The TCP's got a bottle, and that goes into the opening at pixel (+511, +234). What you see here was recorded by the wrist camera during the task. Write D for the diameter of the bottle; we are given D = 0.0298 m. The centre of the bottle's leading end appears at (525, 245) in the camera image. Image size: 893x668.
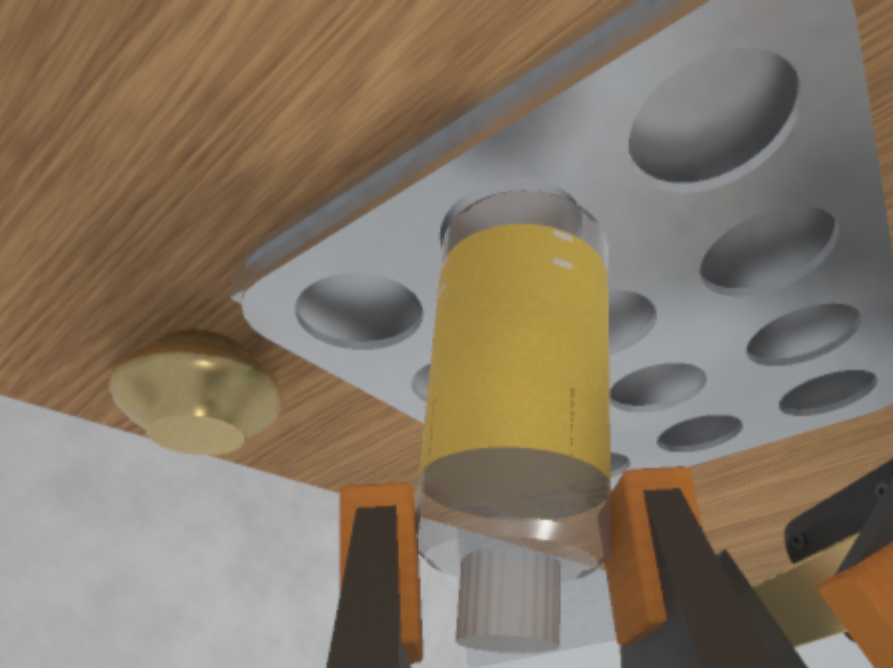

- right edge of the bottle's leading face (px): (595, 241)
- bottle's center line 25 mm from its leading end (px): (519, 361)
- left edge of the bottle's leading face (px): (456, 248)
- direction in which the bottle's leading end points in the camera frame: [0.05, -0.92, 0.39]
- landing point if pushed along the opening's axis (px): (515, 172)
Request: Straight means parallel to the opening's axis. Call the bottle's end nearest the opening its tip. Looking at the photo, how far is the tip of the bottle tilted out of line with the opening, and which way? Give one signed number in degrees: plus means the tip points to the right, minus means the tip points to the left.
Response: 8.0°
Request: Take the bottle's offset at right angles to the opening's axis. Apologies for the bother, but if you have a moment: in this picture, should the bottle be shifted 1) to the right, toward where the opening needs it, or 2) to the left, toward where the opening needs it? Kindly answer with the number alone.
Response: 2
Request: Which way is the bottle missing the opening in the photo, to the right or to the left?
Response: It's missing it to the right.
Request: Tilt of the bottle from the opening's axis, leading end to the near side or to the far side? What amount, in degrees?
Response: far side, 1.6°
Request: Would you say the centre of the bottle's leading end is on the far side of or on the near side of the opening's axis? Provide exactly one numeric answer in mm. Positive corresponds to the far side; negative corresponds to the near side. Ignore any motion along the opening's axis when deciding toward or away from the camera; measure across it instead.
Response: -17
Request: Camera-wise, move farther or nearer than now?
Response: Farther
